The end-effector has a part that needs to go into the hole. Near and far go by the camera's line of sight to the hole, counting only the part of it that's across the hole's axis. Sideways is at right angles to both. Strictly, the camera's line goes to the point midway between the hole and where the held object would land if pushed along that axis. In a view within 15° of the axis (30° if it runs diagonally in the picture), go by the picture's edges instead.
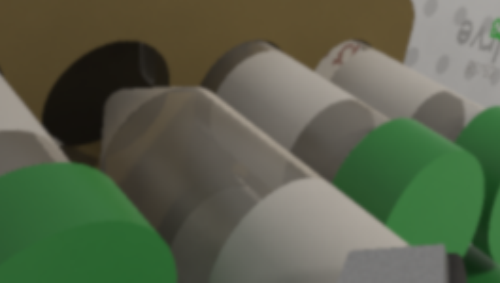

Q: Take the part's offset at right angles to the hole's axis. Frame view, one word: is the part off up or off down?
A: up
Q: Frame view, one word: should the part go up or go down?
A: down
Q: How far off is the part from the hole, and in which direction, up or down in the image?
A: 0.7 mm up
